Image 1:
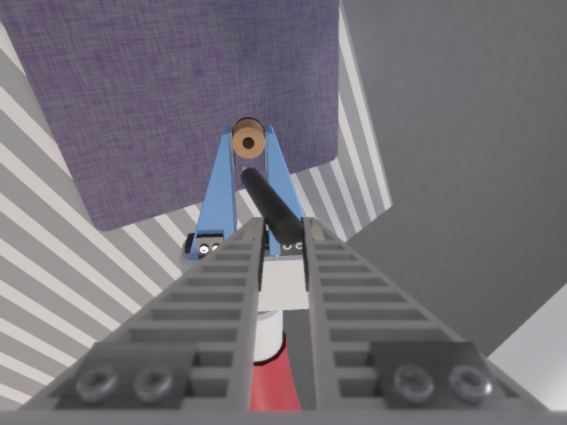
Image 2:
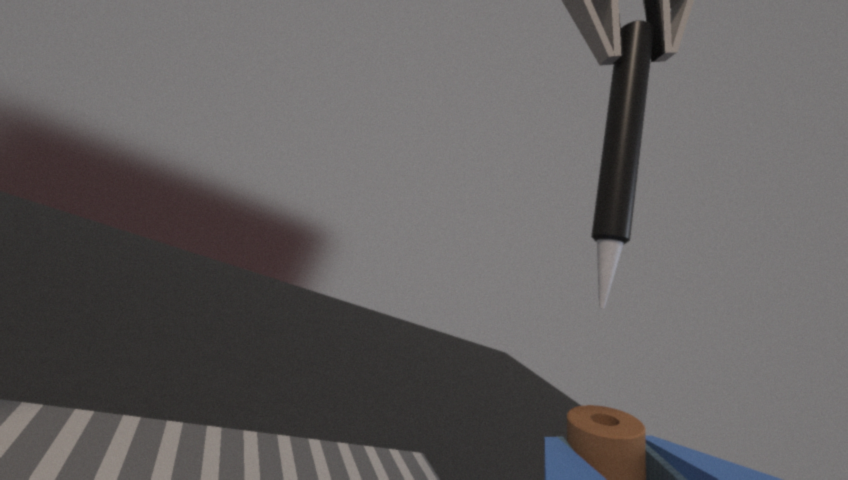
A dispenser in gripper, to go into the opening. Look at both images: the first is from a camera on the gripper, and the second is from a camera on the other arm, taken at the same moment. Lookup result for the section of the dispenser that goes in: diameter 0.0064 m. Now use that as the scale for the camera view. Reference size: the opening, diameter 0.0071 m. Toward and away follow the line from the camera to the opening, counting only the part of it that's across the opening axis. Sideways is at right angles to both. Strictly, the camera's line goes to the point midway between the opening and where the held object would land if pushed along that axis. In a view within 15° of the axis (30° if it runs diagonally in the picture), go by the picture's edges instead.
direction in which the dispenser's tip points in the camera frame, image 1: [-0.27, -0.35, 0.89]
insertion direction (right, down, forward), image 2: [0.00, 1.00, -0.01]
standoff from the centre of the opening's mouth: 30 mm
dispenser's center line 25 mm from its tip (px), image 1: [253, 181]

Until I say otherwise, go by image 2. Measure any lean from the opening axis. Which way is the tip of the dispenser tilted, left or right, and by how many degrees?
Left, 6 degrees
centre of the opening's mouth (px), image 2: [604, 419]
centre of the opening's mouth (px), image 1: [248, 143]
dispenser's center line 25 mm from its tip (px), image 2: [613, 215]
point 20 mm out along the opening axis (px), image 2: [604, 344]
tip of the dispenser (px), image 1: [243, 167]
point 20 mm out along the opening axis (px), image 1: [248, 154]

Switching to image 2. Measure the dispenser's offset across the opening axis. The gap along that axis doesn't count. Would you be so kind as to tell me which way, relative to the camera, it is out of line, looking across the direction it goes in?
Toward the camera

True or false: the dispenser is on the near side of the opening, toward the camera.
True
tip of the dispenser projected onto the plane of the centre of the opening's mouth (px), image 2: [601, 425]

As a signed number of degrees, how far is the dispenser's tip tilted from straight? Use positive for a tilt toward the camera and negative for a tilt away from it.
+12°

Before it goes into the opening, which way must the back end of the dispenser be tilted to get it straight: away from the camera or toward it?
The back end must be tilted 12° toward the camera.
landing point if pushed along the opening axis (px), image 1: [244, 148]
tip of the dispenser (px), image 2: [601, 308]

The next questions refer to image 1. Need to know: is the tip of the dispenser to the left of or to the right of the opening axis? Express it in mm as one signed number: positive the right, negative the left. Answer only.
-2

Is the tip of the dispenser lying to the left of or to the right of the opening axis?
left
